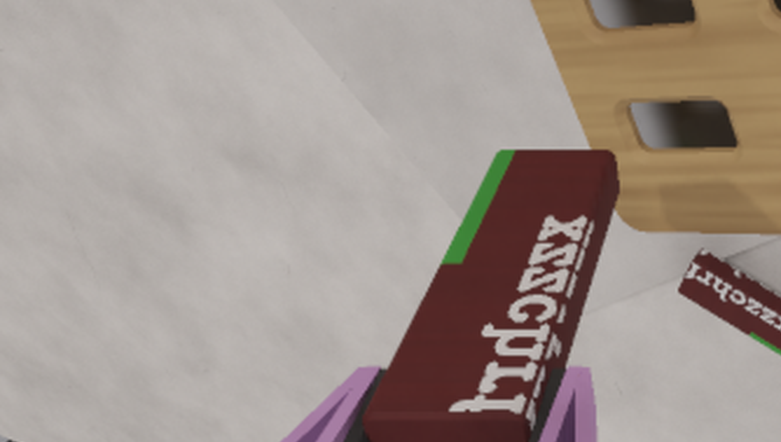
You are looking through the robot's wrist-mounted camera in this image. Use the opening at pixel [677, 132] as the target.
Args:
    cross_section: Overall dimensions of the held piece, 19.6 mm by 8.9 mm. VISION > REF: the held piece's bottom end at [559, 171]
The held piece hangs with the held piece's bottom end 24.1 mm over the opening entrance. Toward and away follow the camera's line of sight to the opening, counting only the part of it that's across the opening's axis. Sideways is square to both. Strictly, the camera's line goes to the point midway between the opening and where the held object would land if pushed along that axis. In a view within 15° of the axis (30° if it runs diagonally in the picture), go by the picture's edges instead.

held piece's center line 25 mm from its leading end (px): [524, 258]
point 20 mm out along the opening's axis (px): [622, 193]
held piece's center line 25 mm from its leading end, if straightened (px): [469, 262]
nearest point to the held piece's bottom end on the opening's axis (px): [610, 207]
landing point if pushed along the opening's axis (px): [630, 99]
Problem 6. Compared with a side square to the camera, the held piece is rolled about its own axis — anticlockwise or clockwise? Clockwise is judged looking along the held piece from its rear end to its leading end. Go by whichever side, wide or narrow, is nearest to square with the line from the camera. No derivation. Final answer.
anticlockwise
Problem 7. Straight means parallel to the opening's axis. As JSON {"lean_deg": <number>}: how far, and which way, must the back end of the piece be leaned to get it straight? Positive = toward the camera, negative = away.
{"lean_deg": -17.4}
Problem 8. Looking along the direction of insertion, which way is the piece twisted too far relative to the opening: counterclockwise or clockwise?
clockwise
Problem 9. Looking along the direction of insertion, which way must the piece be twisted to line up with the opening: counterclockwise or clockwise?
counterclockwise
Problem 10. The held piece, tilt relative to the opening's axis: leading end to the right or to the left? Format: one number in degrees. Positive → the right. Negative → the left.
-12.4
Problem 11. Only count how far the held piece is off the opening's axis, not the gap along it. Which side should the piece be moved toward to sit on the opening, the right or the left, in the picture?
right
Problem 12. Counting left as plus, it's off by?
9.9 mm
